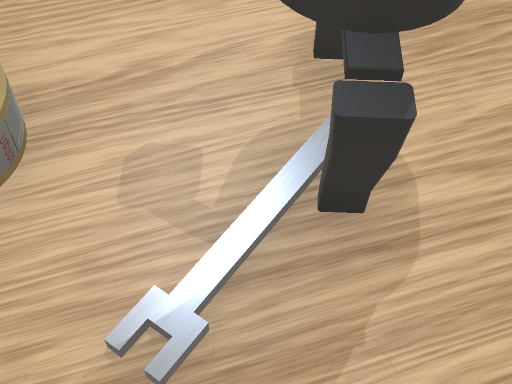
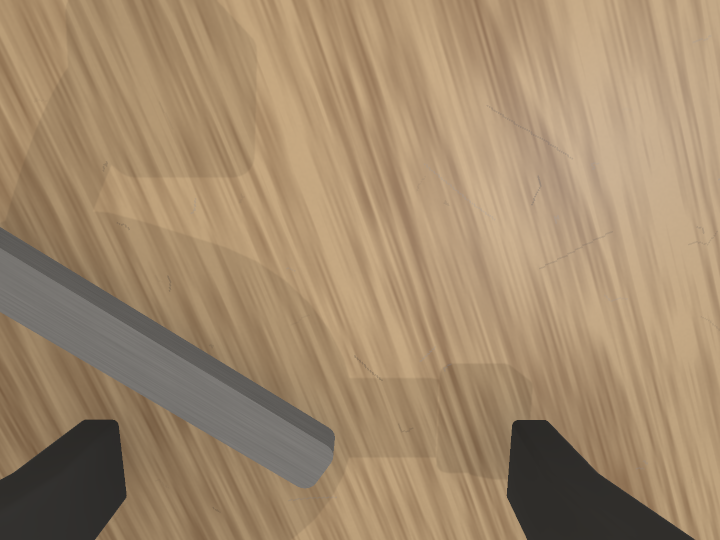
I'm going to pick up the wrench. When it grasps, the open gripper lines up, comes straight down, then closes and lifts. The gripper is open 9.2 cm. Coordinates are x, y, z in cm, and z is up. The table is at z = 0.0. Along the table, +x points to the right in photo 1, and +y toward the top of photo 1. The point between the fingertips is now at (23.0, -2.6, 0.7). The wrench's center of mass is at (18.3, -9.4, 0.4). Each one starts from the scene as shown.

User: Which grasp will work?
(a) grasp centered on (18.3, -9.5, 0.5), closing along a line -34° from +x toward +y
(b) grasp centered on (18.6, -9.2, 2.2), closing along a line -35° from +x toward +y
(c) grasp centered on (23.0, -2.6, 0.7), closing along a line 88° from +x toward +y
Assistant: (a)

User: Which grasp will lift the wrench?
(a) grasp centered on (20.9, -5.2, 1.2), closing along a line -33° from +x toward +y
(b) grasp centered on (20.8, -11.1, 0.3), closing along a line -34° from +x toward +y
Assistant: (b)

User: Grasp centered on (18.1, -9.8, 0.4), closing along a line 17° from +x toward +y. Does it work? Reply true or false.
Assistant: true

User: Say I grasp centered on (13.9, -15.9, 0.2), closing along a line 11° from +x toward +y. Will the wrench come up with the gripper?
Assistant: No

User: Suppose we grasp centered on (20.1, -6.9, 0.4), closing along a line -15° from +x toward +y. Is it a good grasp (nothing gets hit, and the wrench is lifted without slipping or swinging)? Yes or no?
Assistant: Yes

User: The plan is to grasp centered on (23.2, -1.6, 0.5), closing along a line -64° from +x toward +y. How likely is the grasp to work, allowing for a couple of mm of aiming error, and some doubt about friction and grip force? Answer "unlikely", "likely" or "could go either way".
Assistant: could go either way

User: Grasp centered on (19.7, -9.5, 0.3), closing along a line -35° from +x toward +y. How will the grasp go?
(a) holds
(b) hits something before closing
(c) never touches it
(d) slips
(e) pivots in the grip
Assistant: a

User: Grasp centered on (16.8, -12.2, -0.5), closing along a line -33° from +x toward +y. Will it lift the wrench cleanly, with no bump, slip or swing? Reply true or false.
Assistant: false
